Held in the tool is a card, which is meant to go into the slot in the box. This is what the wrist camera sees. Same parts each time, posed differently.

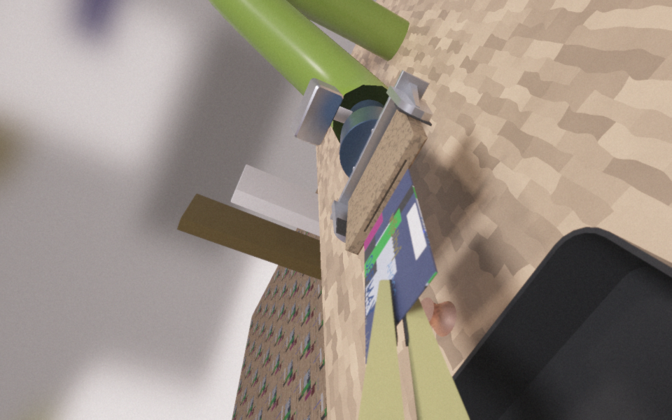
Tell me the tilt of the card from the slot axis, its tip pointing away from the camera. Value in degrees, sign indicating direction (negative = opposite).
0
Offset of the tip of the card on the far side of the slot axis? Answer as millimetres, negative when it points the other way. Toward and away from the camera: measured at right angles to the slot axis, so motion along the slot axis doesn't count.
0
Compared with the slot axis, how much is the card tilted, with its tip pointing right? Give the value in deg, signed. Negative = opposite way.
0

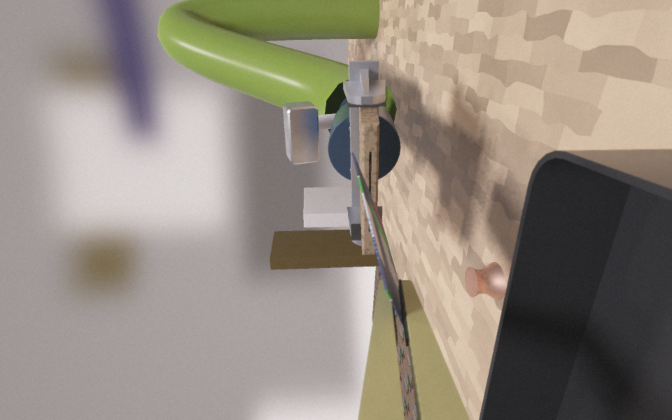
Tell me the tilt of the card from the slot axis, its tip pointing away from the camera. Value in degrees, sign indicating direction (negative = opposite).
-10
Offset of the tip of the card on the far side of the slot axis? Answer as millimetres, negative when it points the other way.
-9
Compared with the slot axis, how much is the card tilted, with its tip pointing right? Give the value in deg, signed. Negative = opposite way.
-6

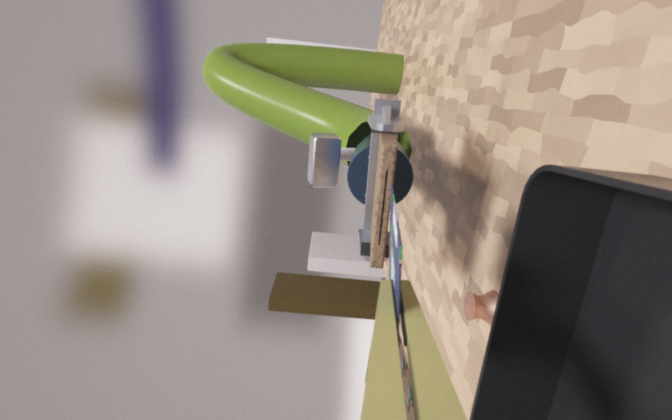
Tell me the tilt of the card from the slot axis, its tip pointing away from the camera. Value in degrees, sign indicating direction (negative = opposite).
5
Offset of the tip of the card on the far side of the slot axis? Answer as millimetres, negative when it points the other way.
1

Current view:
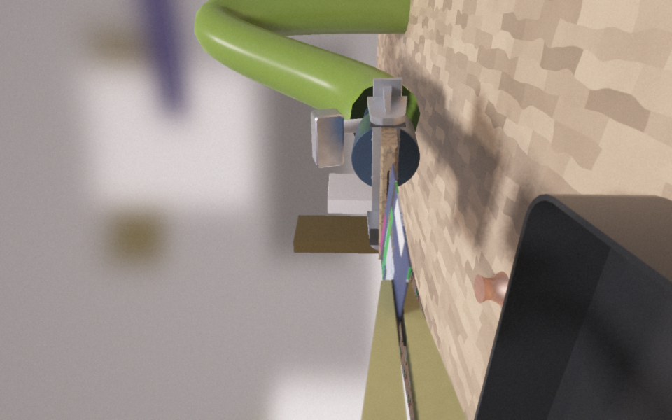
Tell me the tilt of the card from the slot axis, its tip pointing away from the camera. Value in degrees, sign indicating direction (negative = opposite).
4
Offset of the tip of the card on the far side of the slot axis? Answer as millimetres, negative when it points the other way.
-16
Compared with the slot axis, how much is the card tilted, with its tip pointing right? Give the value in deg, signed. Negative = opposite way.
-3
